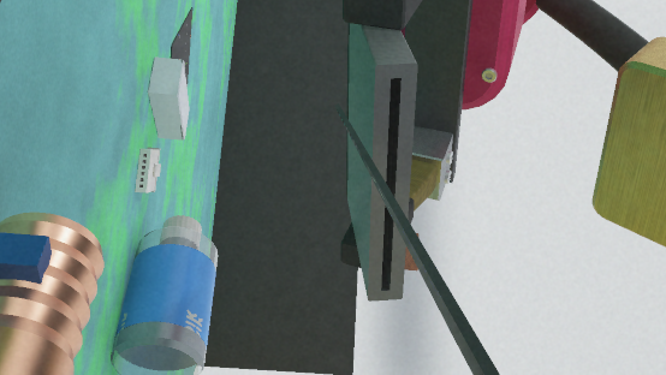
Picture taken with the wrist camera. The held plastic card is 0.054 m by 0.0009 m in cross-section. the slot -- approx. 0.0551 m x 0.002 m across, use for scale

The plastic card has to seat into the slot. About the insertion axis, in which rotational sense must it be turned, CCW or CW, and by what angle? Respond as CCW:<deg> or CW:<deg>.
CW:24
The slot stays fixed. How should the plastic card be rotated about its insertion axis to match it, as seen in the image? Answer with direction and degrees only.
clockwise 24 degrees
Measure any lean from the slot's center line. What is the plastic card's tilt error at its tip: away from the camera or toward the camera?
The tip is off by 17° away from the camera.
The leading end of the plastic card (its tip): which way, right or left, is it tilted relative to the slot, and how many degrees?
Left, 6°
